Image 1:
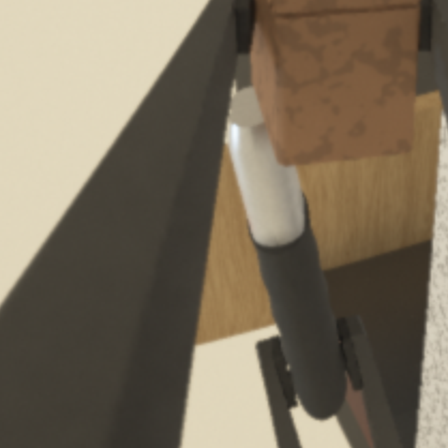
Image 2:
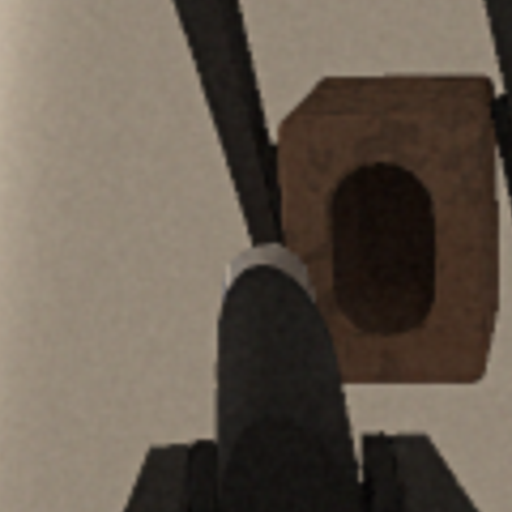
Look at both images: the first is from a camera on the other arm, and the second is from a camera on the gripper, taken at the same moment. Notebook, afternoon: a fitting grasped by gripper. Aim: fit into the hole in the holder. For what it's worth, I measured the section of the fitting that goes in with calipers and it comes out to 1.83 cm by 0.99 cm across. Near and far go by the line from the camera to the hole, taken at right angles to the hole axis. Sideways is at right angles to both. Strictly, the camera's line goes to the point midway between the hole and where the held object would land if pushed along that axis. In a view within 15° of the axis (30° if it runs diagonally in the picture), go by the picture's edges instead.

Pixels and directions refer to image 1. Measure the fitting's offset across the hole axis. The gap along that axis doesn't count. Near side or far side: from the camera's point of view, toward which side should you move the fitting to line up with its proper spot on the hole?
Near side

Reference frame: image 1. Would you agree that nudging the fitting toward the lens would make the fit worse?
No

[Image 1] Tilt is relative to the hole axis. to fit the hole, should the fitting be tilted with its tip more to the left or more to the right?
right

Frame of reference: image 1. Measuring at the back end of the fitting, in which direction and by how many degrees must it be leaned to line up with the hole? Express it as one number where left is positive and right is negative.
+10°

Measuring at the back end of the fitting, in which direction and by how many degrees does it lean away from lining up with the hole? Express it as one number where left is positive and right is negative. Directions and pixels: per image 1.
-10°

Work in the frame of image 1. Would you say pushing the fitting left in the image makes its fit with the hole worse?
Yes
